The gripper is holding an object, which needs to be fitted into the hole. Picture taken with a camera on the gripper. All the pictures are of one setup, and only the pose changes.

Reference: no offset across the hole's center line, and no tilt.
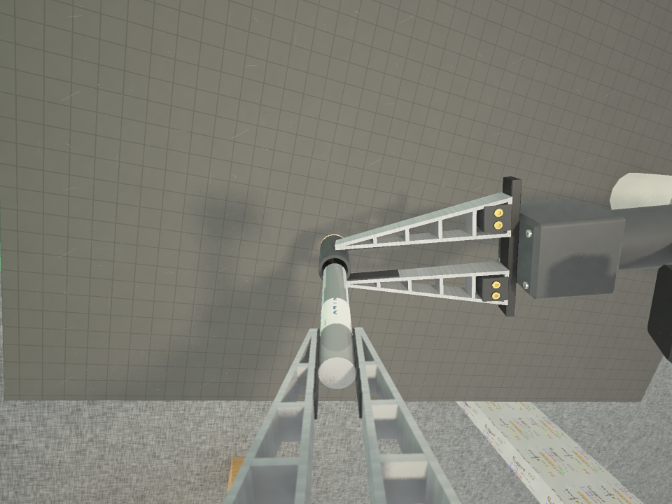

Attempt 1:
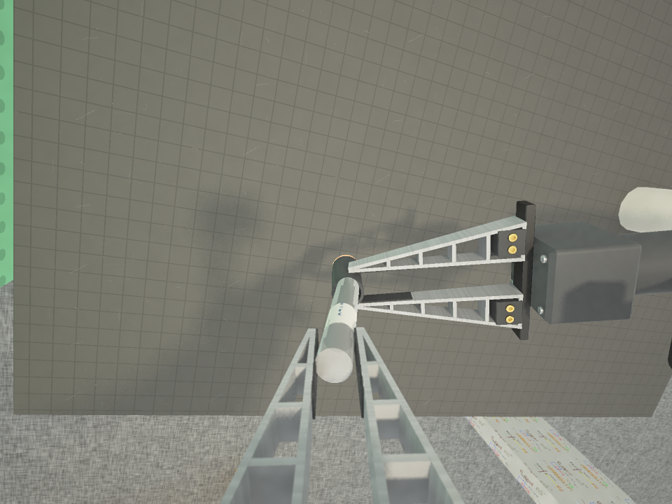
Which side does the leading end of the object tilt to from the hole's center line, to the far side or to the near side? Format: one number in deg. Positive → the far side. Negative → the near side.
+7
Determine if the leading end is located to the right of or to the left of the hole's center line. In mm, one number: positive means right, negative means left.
0
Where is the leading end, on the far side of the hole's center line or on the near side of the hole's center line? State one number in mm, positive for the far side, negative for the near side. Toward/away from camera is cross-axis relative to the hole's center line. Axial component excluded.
-5
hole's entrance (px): (347, 293)

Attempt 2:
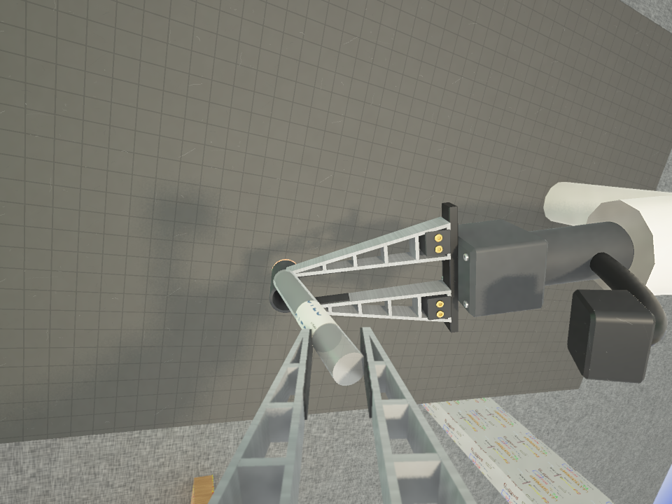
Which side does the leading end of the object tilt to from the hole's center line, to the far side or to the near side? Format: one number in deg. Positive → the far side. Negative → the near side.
+2
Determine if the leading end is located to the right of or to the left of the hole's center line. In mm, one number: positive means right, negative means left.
-1
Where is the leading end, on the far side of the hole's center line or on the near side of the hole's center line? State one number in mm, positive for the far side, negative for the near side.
-17
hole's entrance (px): (285, 298)

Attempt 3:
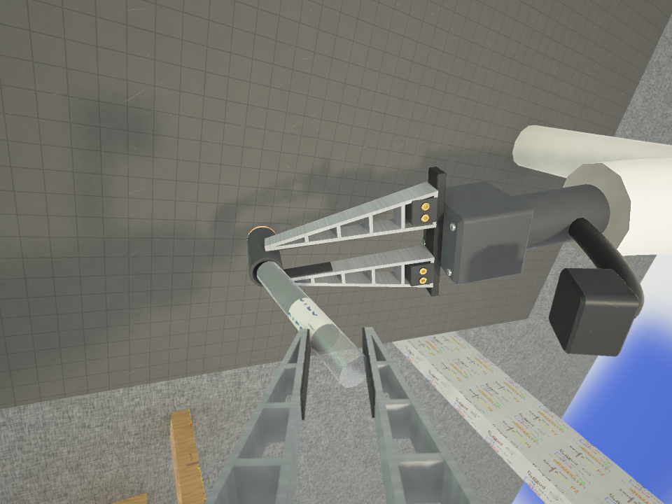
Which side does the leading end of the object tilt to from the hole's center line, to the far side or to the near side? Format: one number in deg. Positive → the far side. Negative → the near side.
+5
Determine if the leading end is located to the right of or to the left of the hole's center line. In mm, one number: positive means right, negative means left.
+1
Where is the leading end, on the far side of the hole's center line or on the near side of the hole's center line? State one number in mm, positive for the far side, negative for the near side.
-4
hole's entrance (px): (266, 273)

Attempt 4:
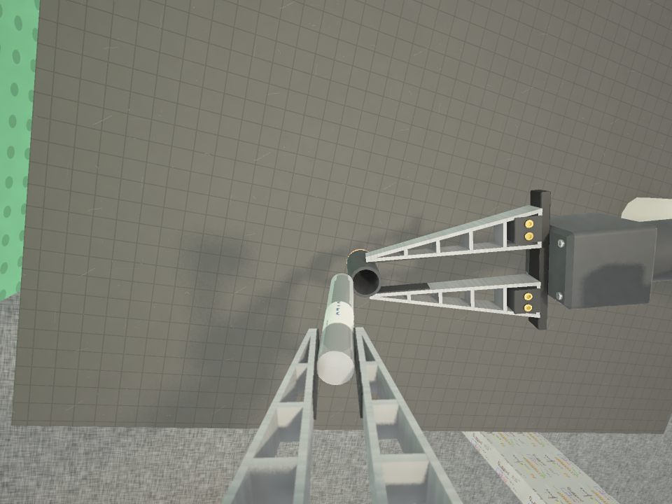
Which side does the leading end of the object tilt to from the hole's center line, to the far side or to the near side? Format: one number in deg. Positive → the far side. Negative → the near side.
+1
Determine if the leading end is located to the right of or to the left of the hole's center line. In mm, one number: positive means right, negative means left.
-16
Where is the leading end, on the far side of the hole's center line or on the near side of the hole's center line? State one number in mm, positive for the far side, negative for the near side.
-3
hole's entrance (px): (365, 282)

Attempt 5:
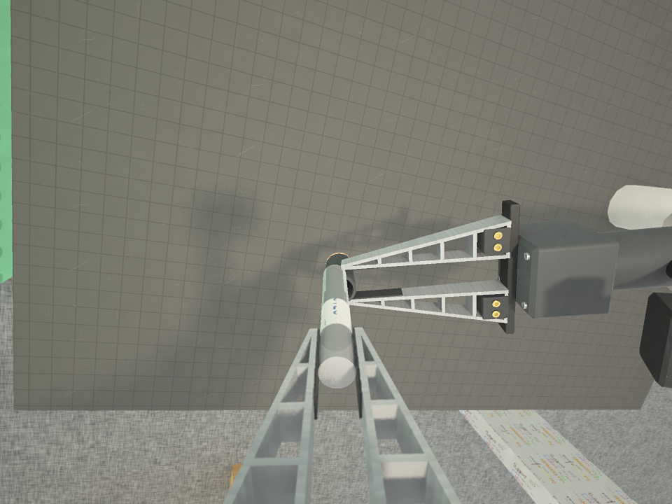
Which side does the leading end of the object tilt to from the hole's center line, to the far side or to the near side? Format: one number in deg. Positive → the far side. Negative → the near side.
0
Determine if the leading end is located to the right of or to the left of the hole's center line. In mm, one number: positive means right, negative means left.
-4
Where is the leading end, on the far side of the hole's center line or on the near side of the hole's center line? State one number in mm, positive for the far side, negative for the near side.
-16
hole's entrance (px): (340, 289)
